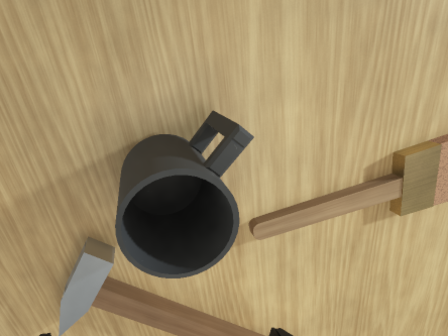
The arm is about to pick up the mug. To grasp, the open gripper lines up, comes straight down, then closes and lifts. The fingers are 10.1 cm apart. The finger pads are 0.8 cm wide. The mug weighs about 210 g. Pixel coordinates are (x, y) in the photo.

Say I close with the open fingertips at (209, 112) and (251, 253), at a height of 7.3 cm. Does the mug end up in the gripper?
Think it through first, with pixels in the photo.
Way in: clear.
The fingers overlap it by 2.1 cm from their tips.
Width at the pads: 4.3 cm
Once gripped, the pads press on it head-on.
Weight: about 210 g
Center of mass: (173, 189), 3.3 cm horizontally from the middle of where it's gripped
The pads can hold that.
Answer: Yes.
